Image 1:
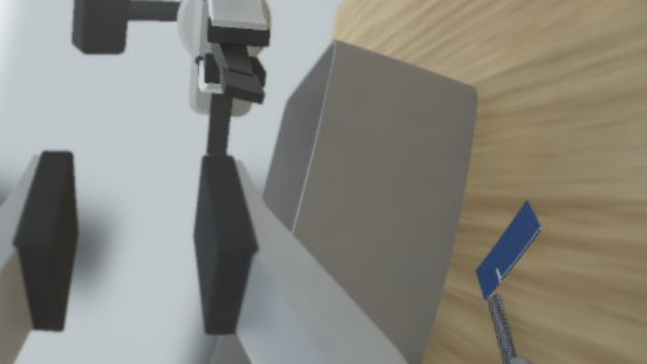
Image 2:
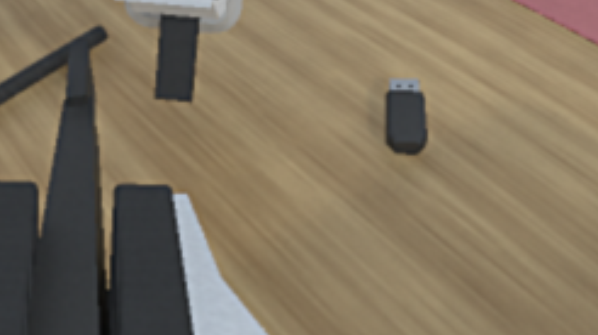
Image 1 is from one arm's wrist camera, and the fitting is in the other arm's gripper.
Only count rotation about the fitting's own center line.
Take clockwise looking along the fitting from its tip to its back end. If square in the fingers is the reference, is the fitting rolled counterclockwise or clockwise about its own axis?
clockwise
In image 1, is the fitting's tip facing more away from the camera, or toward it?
toward
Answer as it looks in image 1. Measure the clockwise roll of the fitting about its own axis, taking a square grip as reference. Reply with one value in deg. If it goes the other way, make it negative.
10
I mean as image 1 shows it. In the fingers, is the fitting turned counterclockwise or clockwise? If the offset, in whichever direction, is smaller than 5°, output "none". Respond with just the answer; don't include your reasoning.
clockwise
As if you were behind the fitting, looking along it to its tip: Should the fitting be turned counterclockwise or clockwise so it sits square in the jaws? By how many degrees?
clockwise, 10°
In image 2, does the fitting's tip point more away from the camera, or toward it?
away
